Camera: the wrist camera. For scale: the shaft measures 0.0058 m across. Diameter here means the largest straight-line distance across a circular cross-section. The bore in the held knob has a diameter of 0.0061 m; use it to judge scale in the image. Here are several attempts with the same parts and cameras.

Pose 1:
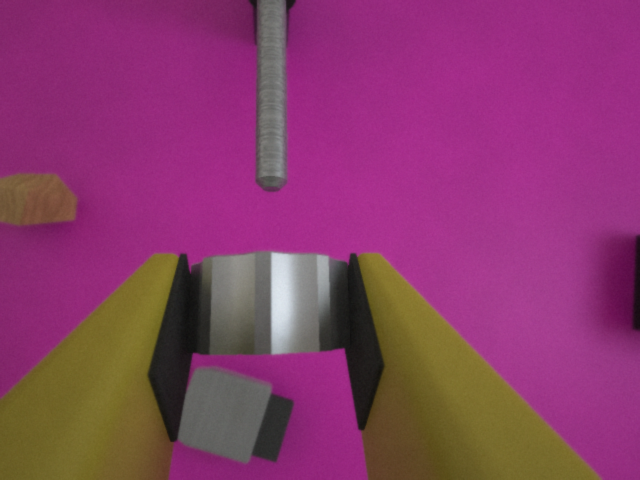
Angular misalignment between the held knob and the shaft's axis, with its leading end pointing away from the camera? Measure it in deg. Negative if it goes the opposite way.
0
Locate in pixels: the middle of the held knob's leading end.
(271, 265)
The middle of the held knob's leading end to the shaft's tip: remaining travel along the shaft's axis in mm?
13.8 mm

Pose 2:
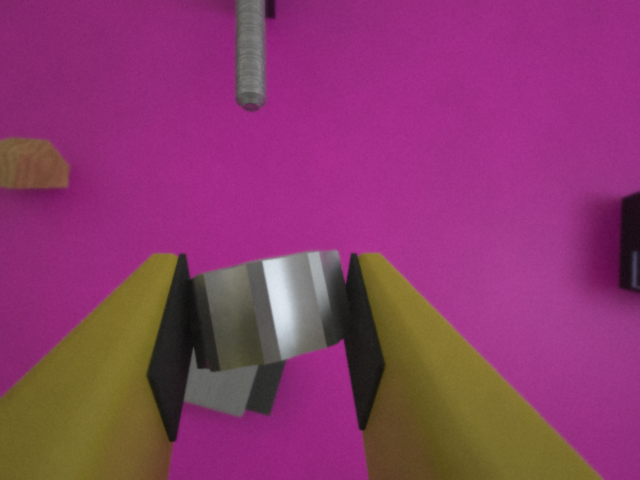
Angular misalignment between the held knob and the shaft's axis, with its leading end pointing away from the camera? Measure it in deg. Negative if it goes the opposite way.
-4
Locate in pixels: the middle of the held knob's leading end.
(262, 265)
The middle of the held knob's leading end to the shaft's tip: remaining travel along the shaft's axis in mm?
30.0 mm

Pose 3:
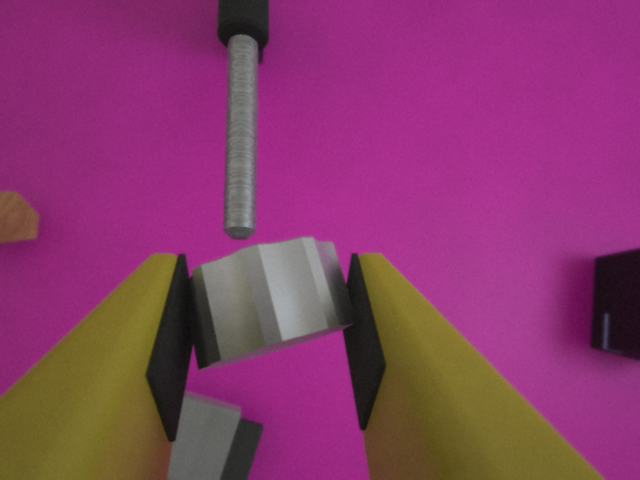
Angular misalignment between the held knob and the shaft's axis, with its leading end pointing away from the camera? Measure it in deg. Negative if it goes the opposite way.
6
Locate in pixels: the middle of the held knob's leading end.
(260, 265)
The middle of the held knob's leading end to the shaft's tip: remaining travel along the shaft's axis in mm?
5.2 mm

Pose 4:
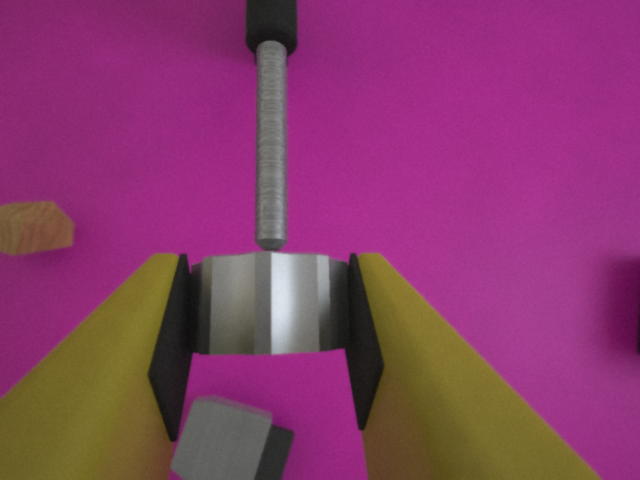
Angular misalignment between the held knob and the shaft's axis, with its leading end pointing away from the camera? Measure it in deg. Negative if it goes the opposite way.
0
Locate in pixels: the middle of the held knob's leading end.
(271, 265)
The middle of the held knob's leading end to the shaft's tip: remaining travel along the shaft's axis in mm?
2.7 mm

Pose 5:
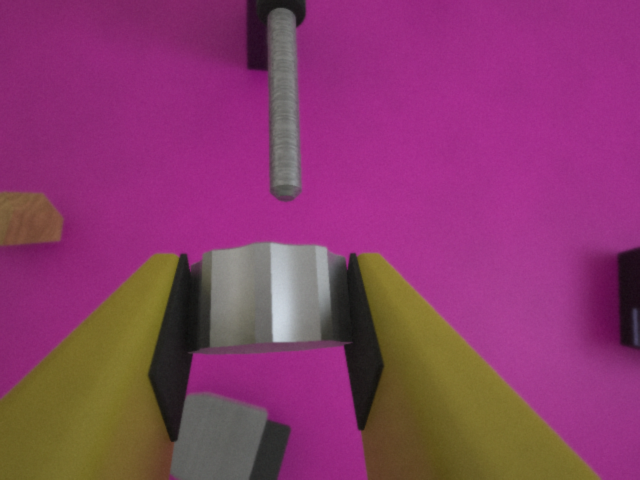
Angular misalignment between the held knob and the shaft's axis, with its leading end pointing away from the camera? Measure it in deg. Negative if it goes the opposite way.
2
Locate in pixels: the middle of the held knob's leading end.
(270, 264)
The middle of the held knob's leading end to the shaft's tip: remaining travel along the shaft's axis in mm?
11.6 mm

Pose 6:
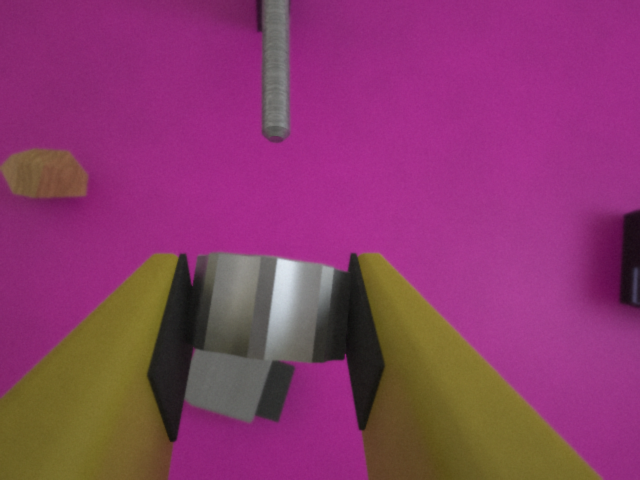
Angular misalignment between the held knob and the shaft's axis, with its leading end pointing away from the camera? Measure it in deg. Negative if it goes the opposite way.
-3
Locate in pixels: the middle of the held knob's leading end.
(276, 265)
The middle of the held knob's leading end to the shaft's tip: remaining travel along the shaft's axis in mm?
26.4 mm

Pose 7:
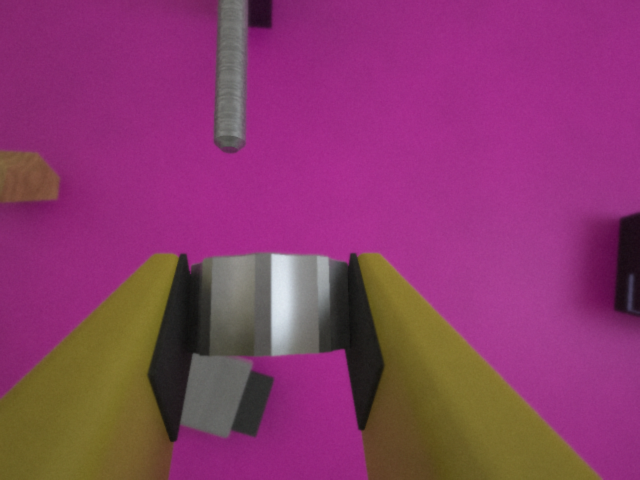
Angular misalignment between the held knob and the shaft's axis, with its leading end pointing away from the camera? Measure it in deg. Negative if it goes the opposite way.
0
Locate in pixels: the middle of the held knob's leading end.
(271, 265)
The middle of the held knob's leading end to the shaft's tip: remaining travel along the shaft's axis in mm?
21.2 mm
